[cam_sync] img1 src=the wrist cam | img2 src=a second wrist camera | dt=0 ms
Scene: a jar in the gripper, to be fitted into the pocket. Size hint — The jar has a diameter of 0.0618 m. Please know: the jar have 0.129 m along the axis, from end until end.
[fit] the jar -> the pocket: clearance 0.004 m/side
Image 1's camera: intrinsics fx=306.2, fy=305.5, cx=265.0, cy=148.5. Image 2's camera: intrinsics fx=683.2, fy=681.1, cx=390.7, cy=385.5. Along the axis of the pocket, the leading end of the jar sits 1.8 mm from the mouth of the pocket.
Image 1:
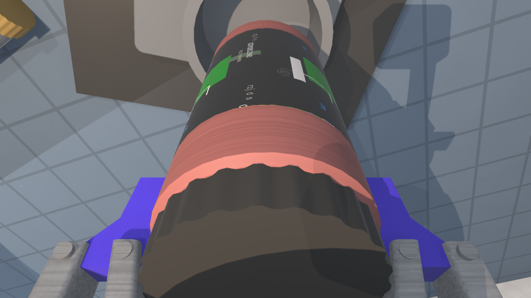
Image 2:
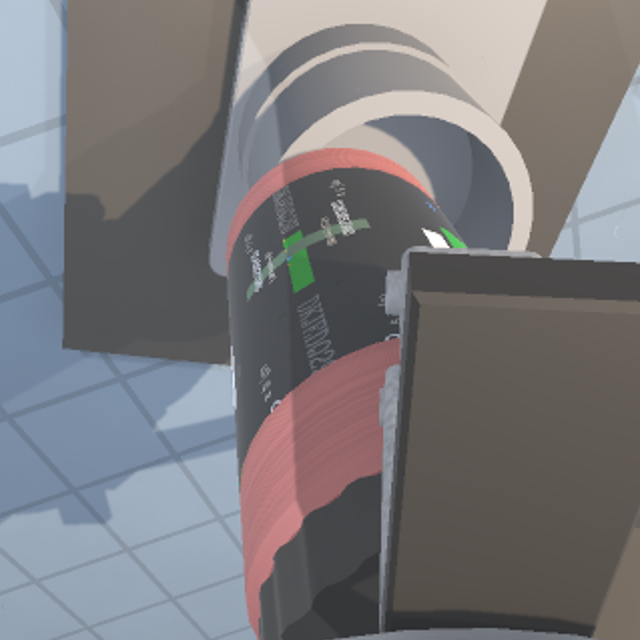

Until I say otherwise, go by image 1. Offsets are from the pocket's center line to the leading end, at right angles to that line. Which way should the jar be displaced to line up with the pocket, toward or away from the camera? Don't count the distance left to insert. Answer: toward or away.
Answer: toward
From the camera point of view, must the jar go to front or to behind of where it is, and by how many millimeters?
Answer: To front, 18.7 mm
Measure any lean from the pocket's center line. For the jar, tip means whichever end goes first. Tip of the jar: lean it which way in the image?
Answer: Left
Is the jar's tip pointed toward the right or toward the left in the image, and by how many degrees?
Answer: Toward the right, 3.0°
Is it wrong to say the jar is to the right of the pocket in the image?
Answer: No
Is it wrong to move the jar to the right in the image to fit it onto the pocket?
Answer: Yes
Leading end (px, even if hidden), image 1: (265, 75)
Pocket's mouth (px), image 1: (258, 42)
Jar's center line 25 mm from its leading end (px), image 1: (265, 94)
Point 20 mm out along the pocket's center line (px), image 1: (260, 54)
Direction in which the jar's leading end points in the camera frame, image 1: [0.00, -0.59, 0.81]
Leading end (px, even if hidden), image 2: (336, 254)
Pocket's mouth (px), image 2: (399, 237)
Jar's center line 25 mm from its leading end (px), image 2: (351, 296)
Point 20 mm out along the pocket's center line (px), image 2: (415, 271)
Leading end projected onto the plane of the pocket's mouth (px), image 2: (335, 251)
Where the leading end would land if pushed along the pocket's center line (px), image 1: (265, 74)
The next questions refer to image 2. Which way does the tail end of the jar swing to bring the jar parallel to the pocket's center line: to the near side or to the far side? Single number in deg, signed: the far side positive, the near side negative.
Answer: 2.8
